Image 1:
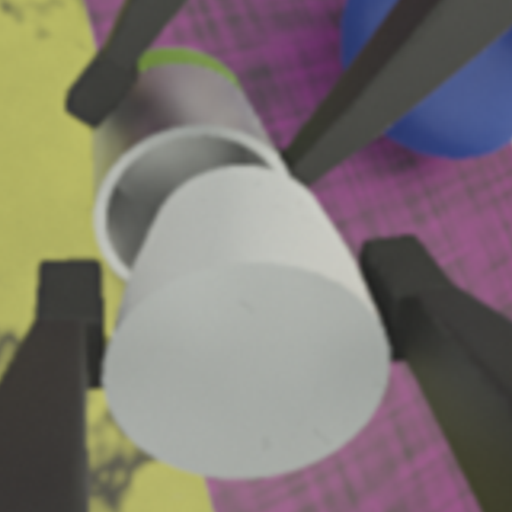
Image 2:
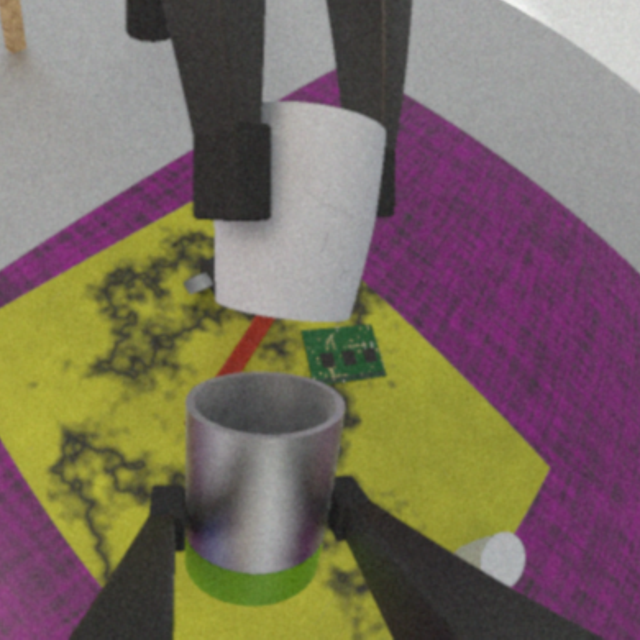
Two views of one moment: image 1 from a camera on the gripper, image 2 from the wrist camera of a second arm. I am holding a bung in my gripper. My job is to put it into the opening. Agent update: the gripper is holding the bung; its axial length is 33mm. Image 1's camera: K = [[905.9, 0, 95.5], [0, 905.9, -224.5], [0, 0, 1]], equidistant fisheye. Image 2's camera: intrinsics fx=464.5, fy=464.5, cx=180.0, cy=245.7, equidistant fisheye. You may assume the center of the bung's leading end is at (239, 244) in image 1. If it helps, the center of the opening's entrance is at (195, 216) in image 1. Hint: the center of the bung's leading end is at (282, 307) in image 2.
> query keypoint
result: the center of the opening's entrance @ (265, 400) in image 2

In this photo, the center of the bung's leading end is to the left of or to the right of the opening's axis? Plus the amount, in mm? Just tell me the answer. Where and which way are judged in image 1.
right, 4.9 mm

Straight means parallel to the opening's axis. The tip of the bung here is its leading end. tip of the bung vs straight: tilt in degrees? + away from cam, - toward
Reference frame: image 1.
+3°

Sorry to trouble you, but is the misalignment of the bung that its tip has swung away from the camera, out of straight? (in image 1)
Yes

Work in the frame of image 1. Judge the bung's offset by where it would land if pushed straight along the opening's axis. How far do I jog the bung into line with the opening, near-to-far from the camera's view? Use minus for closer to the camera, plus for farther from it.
+4.9 mm

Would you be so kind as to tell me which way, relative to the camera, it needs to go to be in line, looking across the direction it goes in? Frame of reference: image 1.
Away from the camera

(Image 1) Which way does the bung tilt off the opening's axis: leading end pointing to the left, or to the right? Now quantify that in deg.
right, 7°

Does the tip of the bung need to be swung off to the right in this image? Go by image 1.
No.

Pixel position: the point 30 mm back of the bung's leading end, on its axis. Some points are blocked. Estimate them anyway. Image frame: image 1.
(245, 363)

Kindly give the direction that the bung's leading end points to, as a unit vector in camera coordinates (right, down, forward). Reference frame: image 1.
[0.12, 0.03, 0.99]

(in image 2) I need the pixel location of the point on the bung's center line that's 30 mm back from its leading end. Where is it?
(300, 144)

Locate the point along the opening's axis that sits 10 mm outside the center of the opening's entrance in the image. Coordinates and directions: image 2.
(268, 355)

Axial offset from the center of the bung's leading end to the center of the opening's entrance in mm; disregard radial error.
21.6 mm

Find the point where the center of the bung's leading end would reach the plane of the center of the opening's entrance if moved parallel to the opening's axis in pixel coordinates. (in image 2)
(276, 414)

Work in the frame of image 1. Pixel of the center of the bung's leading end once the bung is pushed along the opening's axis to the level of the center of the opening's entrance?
(217, 182)

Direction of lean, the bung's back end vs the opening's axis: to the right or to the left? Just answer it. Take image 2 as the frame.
right

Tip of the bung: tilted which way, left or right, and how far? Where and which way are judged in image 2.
6° to the left
